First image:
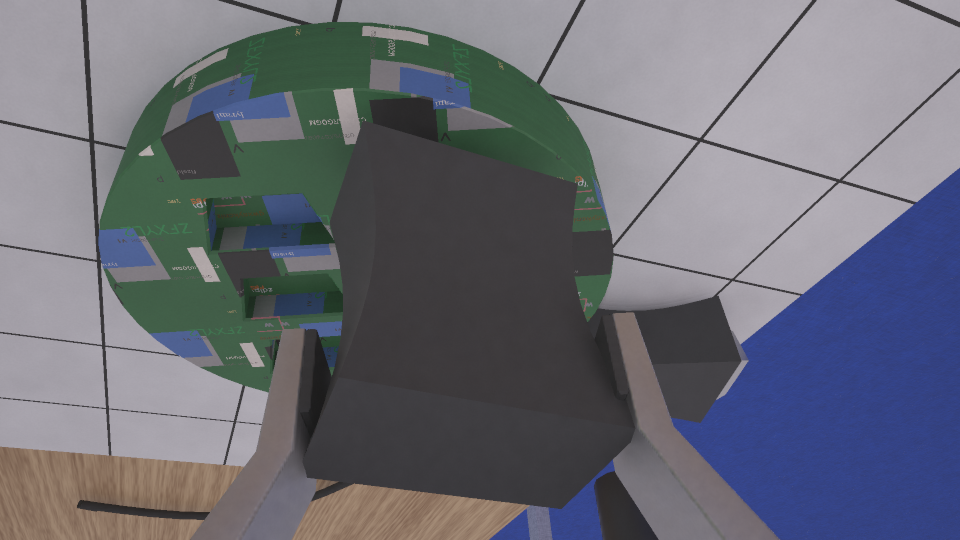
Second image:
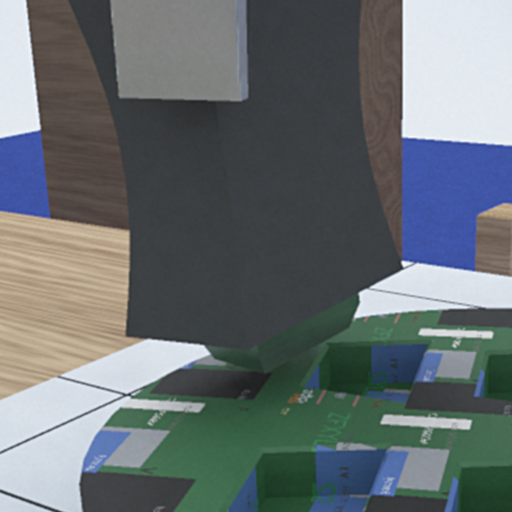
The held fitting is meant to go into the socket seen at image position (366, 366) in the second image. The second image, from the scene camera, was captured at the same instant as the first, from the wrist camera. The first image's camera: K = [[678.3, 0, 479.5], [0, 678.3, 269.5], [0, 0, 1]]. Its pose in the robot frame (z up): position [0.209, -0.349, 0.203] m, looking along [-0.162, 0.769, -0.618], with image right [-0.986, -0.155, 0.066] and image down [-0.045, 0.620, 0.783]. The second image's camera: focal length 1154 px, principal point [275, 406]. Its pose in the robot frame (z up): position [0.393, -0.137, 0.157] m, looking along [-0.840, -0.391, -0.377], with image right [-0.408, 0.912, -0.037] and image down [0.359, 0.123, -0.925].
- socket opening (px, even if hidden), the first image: [468, 212]
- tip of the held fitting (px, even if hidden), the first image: [450, 178]
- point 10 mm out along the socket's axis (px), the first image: [470, 239]
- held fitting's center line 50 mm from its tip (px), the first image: [460, 333]
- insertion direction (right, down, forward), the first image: [-0.07, -0.78, 0.62]
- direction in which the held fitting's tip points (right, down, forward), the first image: [-0.07, -0.71, 0.70]
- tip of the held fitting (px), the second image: [276, 346]
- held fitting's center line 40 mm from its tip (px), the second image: [248, 150]
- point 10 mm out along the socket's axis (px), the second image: [366, 319]
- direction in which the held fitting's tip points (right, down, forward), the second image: [0.14, 0.93, 0.35]
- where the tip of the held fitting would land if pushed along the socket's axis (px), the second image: [277, 368]
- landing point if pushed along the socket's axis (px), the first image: [450, 165]
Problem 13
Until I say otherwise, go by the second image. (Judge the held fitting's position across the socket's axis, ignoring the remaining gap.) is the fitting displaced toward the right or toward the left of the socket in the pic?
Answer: toward the left
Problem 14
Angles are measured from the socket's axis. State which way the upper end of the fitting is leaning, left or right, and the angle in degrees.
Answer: Left, 6 degrees
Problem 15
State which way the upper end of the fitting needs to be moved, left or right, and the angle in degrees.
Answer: Right, 6 degrees
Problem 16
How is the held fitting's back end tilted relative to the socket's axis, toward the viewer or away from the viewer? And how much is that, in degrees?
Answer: away, 1°
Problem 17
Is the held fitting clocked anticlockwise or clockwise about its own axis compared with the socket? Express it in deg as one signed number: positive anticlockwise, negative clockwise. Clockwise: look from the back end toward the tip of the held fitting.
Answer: -23
